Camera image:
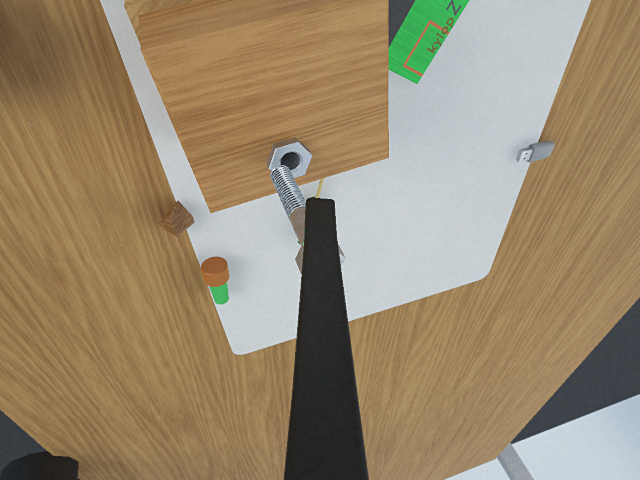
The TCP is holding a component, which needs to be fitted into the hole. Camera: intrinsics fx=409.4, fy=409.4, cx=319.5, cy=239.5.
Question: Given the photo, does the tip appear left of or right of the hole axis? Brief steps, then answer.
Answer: Tip at [280, 173], hole at [291, 162]
Gap along the axis ≈ 8.5 mm
Pushed straight in, it lands at [275, 163]
Its miss has a component of 14.2 px left
Scale that way ≈ 2.03 px/mm
Offset = 14.2 / 2.03 = 7.0 mm
Answer: Left
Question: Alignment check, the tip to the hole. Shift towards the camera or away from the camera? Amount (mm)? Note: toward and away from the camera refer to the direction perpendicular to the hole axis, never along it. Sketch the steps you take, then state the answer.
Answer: Tip at [280, 173], hole at [291, 162]
Gap along the axis ≈ 8.5 mm
Pushed straight in, it lands at [275, 163]
Its miss has a component of 5.5 px towards the camera
Scale that way ≈ 1.7 px/mm
Offset = 5.5 / 1.7 = 3.2 mm
Answer: Away, 3.2 mm
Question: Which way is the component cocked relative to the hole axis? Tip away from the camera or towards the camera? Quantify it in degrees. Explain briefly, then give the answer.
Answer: Tip at [280, 173]
30 mm back along its center line: [298, 212]
If it were straight, that would be at [298, 211]
The difference has a component of 1.1 px away from the camera
At about 1.75 px/mm, that's 1.1 / 1.75 = 0.6 mm
Its tail end leans asin(0.6 / 30) = 1° that way, so its tip points towards the camera
Answer: Towards, 1°
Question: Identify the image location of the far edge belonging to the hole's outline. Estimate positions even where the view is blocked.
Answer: [294, 170]
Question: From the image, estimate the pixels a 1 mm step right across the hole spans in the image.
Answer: 2.0
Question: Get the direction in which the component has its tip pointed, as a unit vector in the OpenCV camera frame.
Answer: [-0.33, -0.67, 0.67]
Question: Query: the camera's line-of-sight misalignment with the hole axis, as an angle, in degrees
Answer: 36°
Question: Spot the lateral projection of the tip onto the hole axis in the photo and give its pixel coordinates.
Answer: [295, 171]
